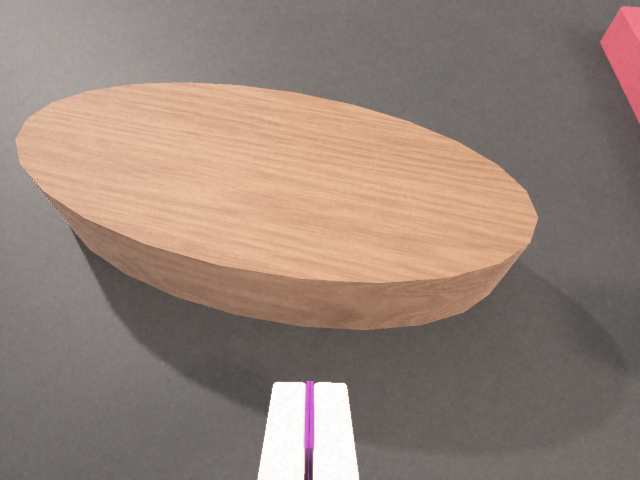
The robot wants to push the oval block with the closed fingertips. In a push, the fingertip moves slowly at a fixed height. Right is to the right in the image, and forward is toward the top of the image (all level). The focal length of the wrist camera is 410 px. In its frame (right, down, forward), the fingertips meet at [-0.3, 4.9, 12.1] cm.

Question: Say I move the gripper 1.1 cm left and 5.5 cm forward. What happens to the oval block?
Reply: It slides along with almost no turn.
